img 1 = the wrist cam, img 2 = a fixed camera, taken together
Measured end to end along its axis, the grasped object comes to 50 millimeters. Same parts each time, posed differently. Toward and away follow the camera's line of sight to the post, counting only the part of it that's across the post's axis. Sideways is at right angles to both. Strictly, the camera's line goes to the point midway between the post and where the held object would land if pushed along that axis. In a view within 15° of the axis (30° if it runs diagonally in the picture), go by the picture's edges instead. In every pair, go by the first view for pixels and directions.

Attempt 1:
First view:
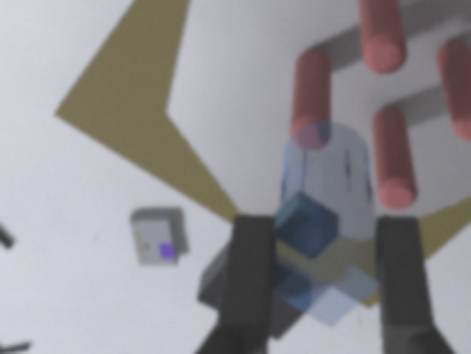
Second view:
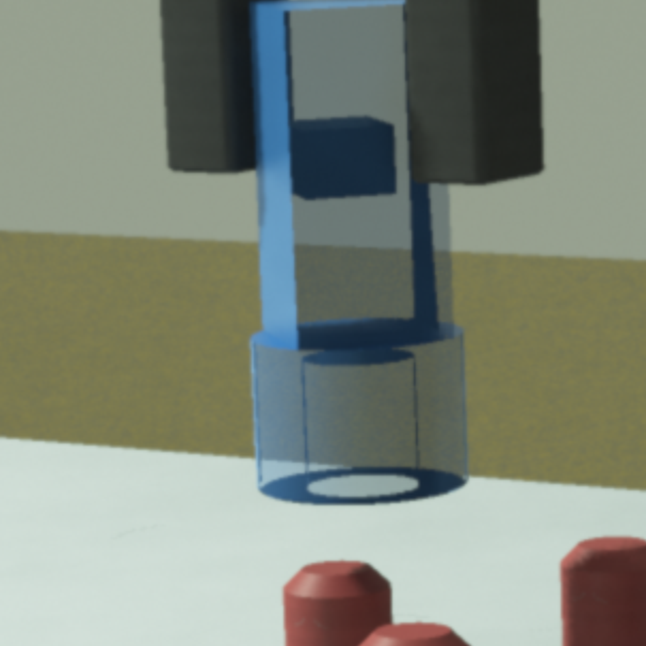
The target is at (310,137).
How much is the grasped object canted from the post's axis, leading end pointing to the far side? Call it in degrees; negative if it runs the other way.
0
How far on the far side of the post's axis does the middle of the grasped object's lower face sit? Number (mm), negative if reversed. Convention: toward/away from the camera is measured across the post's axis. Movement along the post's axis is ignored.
0.2
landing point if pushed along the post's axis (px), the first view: (326,138)
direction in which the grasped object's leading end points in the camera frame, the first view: [0.01, -0.56, 0.83]

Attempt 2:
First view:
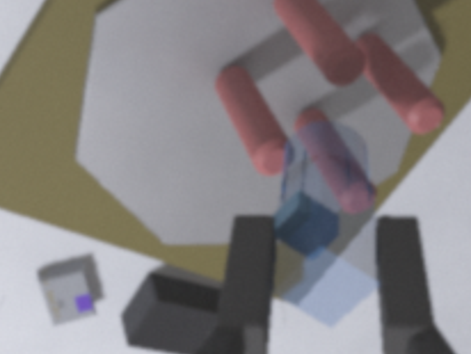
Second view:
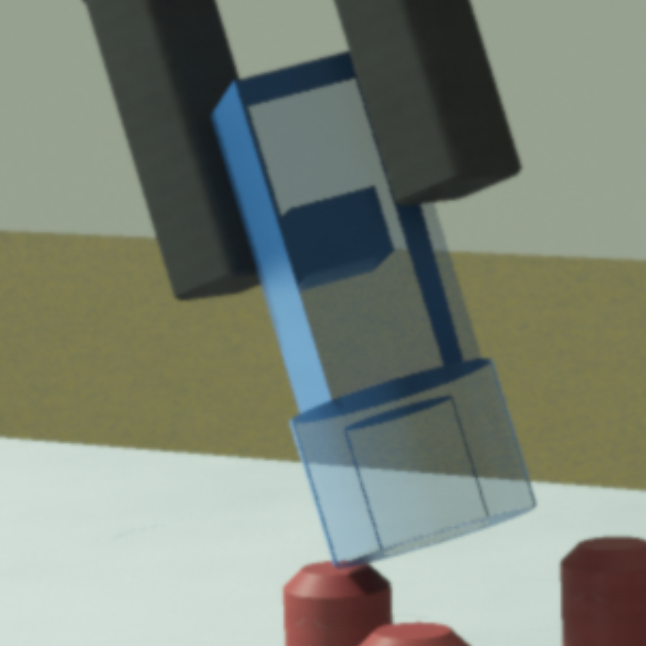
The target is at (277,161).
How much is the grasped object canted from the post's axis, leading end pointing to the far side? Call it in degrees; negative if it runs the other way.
12
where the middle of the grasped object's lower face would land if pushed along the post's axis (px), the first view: (320,148)
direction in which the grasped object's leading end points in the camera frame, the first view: [0.01, -0.56, 0.83]
